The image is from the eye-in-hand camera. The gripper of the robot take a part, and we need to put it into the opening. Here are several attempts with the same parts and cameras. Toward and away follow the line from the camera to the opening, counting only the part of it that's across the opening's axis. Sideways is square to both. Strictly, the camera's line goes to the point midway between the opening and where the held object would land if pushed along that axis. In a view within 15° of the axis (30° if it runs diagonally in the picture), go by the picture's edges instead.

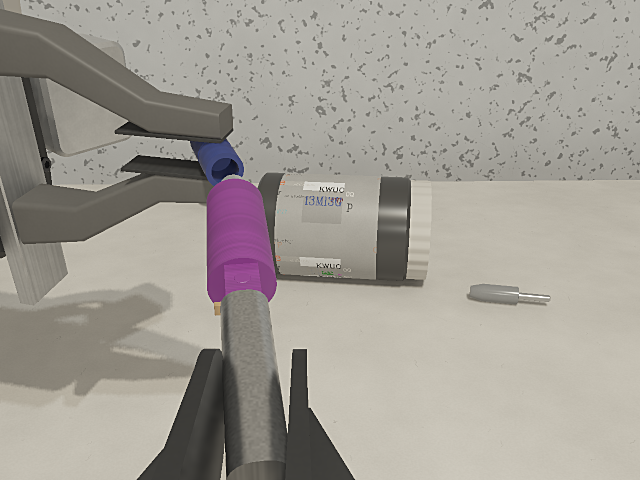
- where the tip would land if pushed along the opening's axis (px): [224, 170]
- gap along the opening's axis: 10 mm

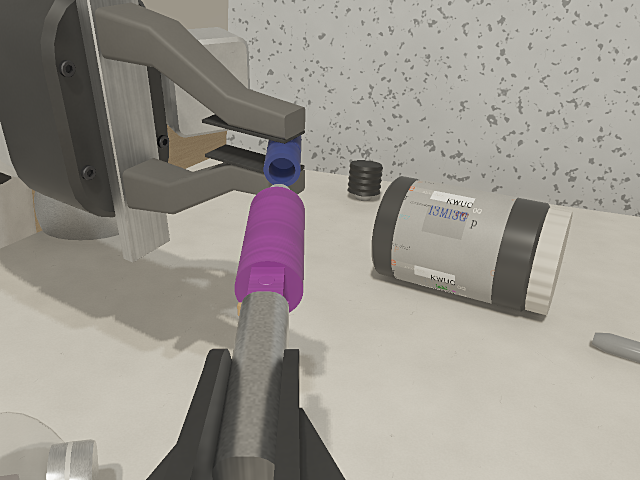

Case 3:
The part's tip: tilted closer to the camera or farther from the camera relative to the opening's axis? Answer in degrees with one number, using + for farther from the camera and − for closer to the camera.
0
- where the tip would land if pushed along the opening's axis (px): [281, 170]
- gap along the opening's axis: 15 mm

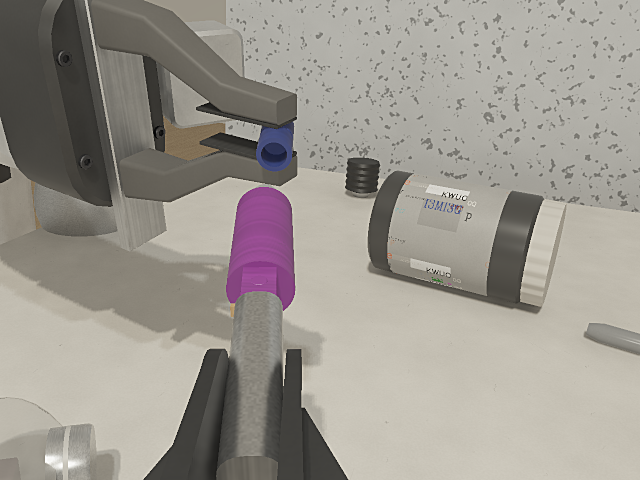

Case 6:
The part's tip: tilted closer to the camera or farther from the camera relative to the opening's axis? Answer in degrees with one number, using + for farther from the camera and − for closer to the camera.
1
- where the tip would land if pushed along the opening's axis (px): [270, 162]
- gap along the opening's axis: 20 mm

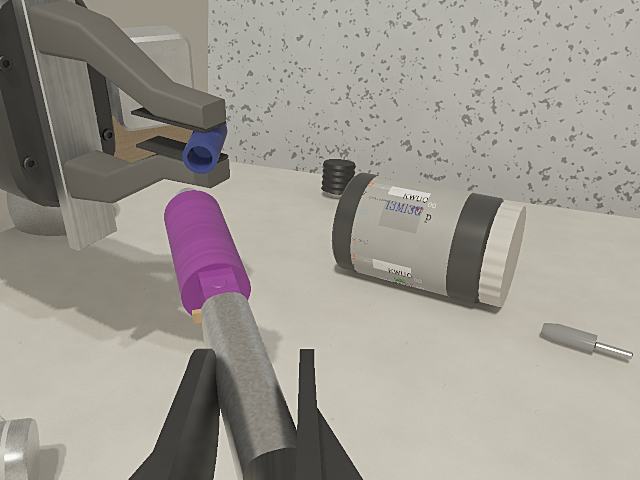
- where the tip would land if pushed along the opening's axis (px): [205, 154]
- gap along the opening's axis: 28 mm
